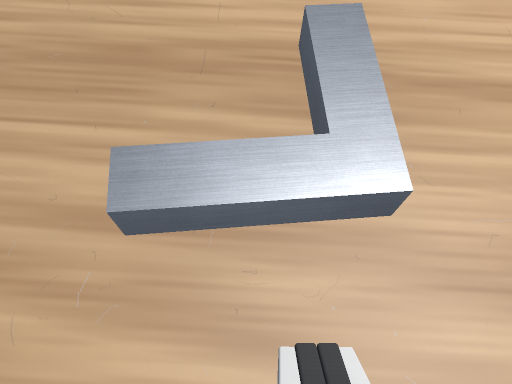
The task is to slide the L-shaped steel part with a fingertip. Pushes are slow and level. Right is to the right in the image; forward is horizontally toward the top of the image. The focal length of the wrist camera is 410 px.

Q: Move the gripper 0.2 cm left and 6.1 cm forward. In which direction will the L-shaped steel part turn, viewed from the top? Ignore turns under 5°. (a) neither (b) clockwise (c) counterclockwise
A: a

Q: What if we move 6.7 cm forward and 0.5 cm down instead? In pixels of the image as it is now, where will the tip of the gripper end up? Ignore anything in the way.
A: (300, 159)
